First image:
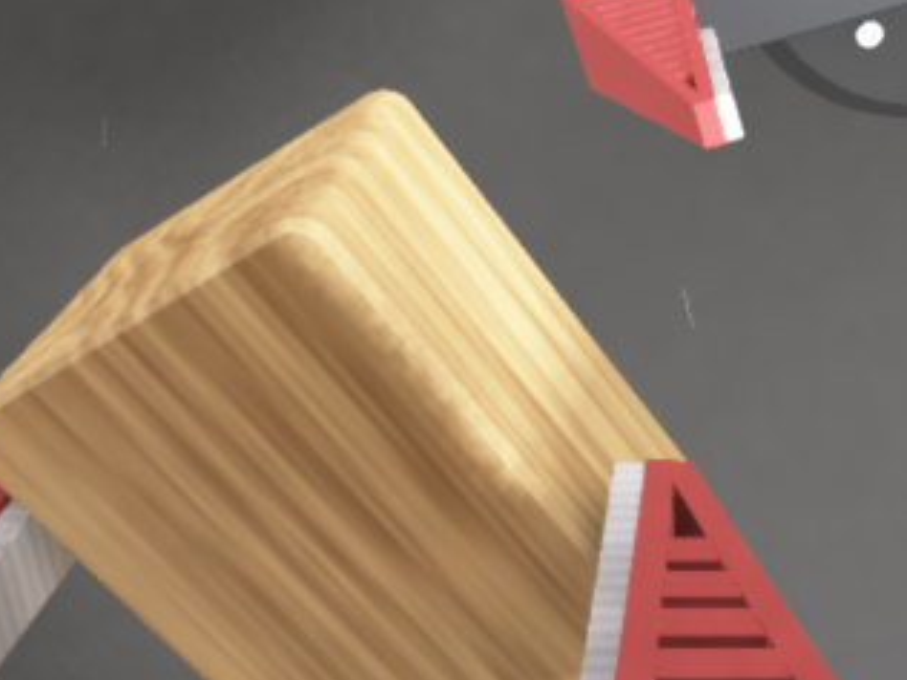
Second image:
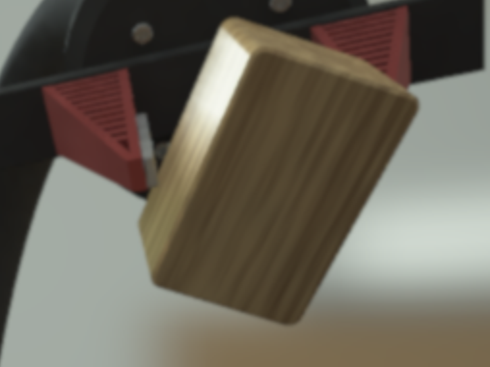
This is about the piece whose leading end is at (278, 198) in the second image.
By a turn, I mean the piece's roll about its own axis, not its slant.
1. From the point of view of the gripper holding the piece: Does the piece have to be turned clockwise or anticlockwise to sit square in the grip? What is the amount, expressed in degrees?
clockwise, 31°
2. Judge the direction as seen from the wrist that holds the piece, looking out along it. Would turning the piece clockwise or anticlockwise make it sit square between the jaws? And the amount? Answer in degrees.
clockwise, 31°
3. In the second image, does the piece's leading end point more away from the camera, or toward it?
toward
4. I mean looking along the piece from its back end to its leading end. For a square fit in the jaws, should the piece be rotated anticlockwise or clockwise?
clockwise
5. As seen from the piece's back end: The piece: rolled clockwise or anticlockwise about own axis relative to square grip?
anticlockwise
